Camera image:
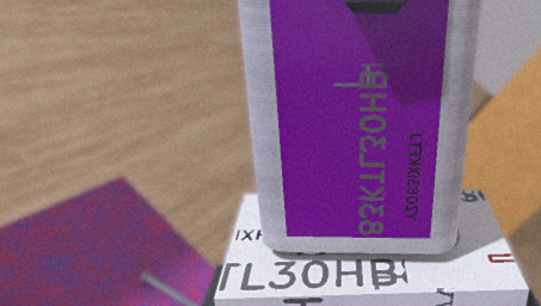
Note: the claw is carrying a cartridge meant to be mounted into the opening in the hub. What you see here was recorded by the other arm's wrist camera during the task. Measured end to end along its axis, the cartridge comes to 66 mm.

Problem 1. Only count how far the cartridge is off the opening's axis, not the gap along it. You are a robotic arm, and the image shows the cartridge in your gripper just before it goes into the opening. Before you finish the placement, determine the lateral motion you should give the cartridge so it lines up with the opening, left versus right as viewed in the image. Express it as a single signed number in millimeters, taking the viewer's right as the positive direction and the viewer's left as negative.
+1.1 mm

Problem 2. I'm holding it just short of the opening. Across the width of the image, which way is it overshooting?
To the left.

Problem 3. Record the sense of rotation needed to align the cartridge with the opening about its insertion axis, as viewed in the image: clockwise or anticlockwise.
anticlockwise

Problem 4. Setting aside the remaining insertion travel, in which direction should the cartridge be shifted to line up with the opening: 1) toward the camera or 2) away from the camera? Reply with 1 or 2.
2

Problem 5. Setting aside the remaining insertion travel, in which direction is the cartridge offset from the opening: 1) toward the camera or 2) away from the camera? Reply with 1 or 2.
1

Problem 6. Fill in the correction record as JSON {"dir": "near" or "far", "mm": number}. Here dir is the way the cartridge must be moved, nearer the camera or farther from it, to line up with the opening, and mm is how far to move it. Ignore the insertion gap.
{"dir": "far", "mm": 4.1}
